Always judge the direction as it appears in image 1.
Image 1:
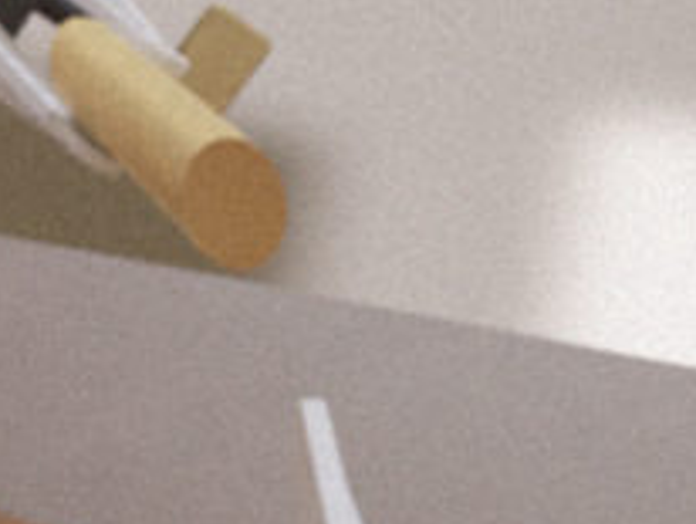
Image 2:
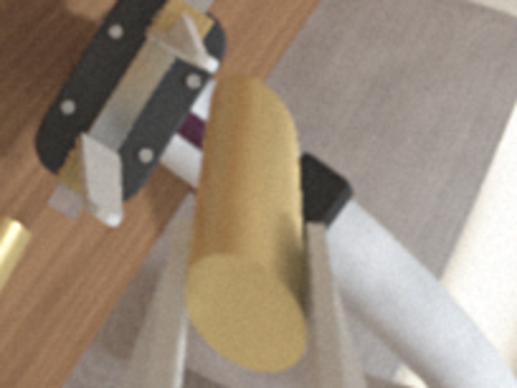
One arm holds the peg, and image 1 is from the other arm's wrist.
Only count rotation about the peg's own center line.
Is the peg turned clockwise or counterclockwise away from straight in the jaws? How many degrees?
clockwise, 26 degrees

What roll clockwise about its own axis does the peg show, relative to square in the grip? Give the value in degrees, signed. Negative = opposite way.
+26

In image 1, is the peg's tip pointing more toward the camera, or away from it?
toward
